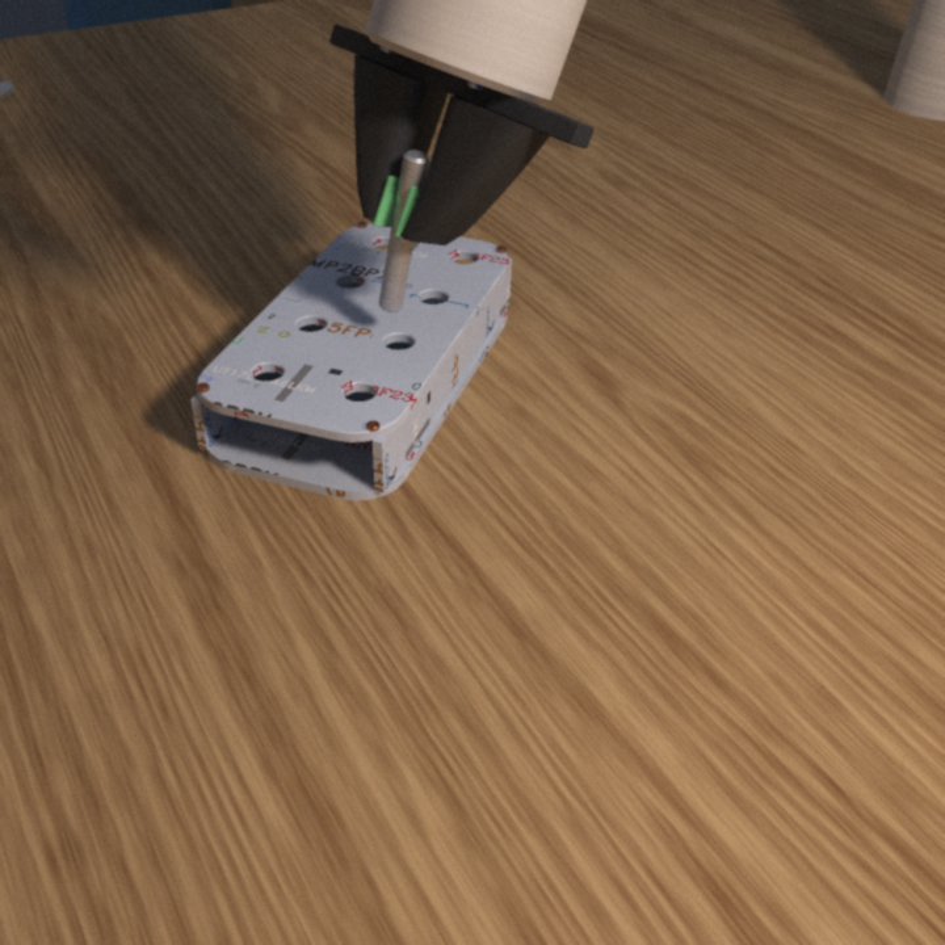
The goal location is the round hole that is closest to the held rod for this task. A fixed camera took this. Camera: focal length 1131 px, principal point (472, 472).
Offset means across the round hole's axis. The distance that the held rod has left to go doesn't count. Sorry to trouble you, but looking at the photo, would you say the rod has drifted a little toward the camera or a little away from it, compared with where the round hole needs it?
away
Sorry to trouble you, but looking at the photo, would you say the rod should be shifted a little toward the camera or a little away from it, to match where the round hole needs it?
toward
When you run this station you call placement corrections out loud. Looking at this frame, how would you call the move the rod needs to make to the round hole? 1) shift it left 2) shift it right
2
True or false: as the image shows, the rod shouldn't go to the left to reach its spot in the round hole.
True
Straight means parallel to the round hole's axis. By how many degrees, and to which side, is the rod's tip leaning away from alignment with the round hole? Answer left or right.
10 degrees, left
